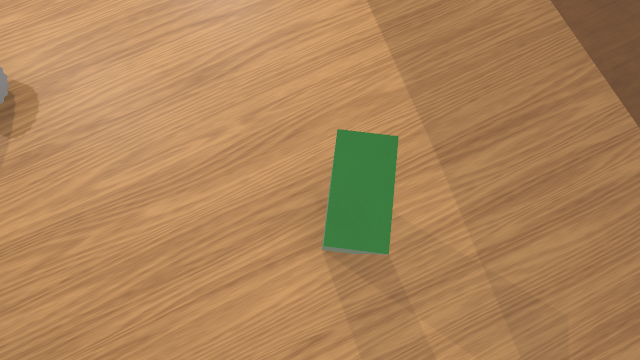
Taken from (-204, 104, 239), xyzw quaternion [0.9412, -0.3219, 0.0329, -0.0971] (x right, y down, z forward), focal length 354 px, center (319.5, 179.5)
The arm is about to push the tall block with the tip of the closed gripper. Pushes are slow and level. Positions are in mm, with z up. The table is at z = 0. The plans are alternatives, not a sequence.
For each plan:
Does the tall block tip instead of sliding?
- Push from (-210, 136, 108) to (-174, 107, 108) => Yes.
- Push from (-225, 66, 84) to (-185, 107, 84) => Yes.
